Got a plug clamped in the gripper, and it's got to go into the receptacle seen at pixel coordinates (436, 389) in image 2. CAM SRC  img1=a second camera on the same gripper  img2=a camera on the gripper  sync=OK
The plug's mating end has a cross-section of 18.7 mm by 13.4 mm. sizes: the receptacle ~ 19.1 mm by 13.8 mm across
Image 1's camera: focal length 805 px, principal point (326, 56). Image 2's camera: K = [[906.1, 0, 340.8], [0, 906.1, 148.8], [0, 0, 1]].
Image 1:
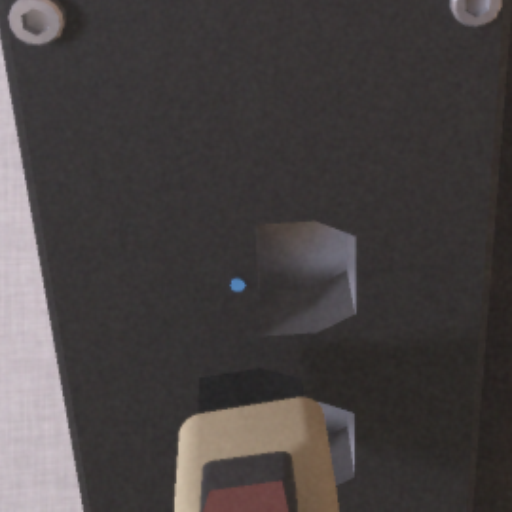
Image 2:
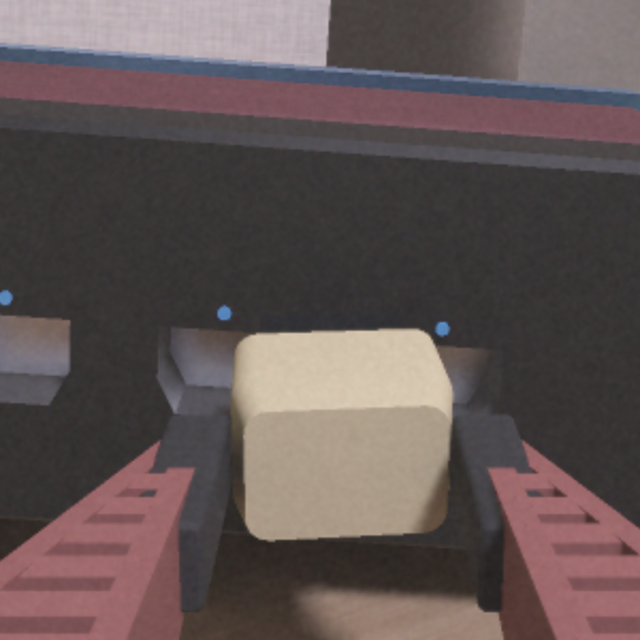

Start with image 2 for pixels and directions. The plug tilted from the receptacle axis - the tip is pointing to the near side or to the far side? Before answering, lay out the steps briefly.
If it were straight, the plug would be seen about 23° from end-on
It's seen about 26° from end-on
Its back end leans 26 - 23 = 3° to the far side, so its tip points to the near side
Final answer: near side
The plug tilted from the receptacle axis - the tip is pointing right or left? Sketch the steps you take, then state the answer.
Tip at (329, 358)
20 mm back along its center line: (341, 433)
If it were straight, that would be at (327, 427)
The difference has a component of 12.9 px right
At about 8.57 px/mm, that's 12.9 / 8.57 = 1.5 mm
Its back end leans asin(1.5 / 20) = 4° that way, so its tip points left
Final answer: left
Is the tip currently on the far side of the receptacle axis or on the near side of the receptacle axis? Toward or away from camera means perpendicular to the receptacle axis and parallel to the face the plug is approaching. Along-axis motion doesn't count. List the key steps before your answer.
Image 2: tip at (329, 358), receptacle at (436, 389)
Image 1: tip at (257, 425), receptacle at (306, 279)
Let g be the gap along the axis, d the offset away from image 2's camera, and s the offset to the right in image 2
s ≈ -14.8 mm
In image 2 it looks -7.1 mm out along the axis: 0.43 g + 0.9 d + 0.11 s = -7.1
In image 1 it looks 18.4 mm out along the axis: 0.61 g - 0.1 d - 0.79 s = 18.4
Solving: g = 9.3 mm, d = -10.5 mm
Final answer: near side
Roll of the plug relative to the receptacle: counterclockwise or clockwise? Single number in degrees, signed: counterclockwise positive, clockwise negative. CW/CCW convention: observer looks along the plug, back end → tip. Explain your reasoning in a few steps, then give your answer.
Across its tip, its midline runs from (261, 360) to (396, 356)
Matched to the receptacle, that would run from (261, 356) to (396, 360)
So it's rolled about 4° counterclockwise
Final answer: 4
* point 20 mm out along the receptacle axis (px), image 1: (318, 385)
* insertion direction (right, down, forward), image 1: [-0.09, -0.37, 0.92]
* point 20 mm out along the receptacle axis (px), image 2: (452, 457)
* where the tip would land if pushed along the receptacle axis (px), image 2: (330, 332)
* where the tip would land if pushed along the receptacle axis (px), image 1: (257, 374)
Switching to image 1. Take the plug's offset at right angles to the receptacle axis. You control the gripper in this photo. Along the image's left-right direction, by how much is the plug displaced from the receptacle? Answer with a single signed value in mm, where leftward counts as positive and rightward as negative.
+7.9 mm
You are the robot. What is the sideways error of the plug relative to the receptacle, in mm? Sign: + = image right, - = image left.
-7.9 mm
